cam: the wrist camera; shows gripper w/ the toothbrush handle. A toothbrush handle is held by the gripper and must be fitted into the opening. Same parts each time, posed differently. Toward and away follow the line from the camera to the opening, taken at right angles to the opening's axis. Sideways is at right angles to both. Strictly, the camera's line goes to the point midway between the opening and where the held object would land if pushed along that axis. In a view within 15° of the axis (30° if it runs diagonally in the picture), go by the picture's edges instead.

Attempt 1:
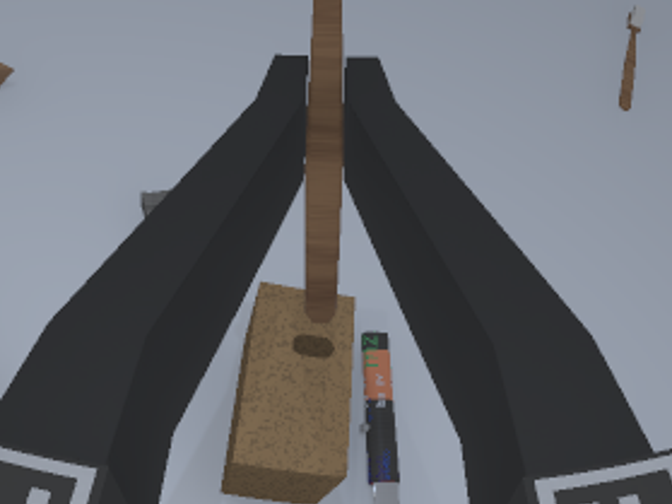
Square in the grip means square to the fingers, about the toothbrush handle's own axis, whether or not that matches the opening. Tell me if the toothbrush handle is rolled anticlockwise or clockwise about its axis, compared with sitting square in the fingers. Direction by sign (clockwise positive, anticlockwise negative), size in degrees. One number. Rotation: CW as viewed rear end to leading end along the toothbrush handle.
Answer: 0

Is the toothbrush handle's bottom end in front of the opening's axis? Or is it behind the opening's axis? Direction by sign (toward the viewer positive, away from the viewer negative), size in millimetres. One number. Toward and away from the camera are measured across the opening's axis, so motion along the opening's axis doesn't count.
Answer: -5.7
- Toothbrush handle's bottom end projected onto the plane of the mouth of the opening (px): (316, 329)

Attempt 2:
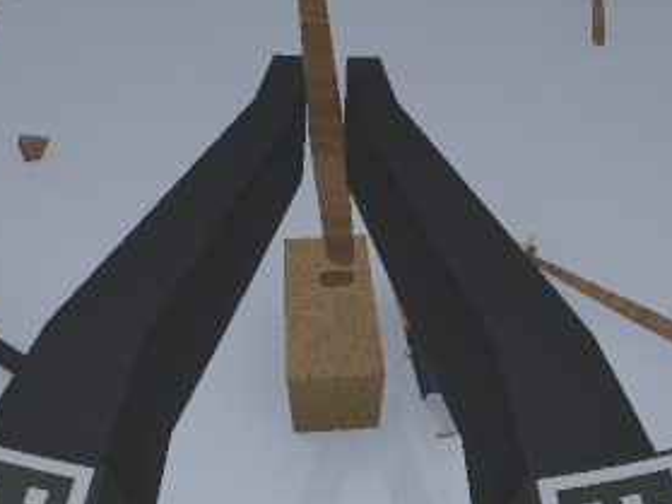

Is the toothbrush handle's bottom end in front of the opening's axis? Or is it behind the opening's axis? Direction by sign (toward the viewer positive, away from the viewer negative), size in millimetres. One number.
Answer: 6.9
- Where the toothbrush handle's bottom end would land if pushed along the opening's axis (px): (341, 294)

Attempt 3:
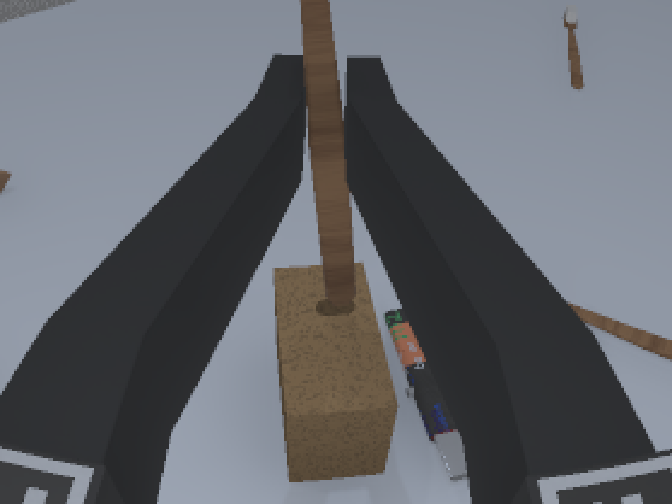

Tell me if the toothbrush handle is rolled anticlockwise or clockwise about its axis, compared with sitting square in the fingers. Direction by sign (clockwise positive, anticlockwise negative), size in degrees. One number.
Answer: -7

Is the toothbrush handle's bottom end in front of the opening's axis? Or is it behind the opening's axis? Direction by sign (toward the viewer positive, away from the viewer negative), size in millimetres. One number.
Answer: 4.0
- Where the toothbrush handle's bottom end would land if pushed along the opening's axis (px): (340, 316)

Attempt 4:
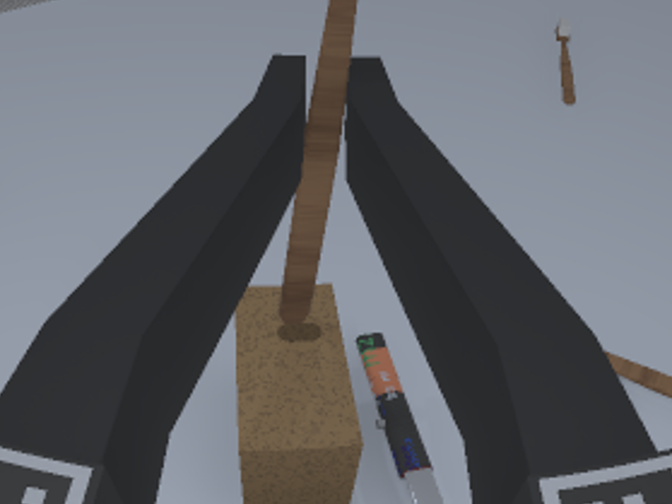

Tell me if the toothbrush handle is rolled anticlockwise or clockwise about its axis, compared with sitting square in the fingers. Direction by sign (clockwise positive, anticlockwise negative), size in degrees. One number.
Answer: -13

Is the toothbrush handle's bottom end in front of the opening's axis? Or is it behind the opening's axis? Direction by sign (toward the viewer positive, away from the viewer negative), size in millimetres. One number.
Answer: -3.3
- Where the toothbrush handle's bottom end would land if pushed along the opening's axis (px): (292, 323)

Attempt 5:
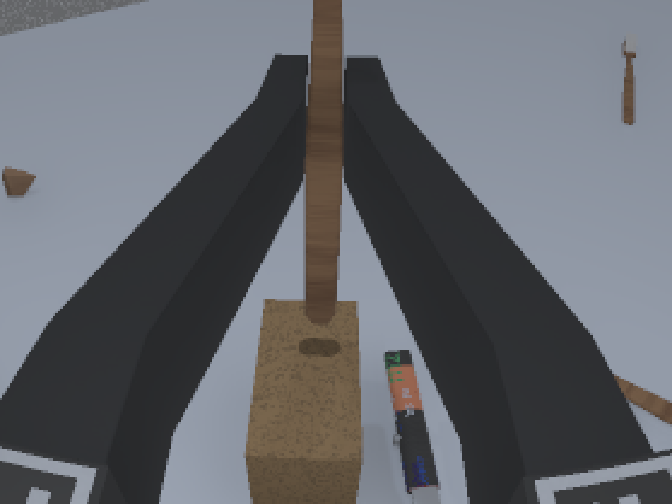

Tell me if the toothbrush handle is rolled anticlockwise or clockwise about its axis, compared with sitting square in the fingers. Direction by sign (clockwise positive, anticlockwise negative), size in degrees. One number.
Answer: 0

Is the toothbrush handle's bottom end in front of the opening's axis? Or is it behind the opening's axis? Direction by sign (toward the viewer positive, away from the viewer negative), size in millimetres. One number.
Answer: -1.5
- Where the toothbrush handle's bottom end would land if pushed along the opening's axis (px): (319, 343)
